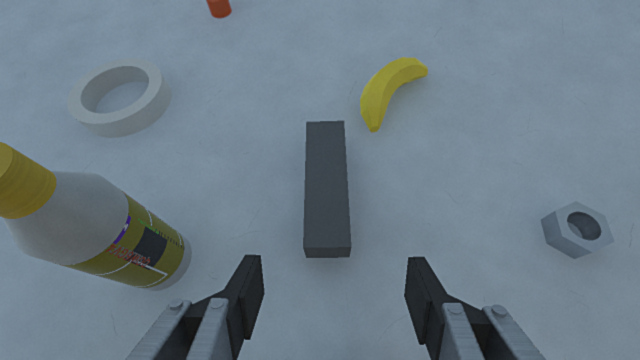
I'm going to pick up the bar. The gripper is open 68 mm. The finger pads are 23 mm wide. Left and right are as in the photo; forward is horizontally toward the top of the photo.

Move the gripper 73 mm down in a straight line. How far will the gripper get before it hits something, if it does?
All the way
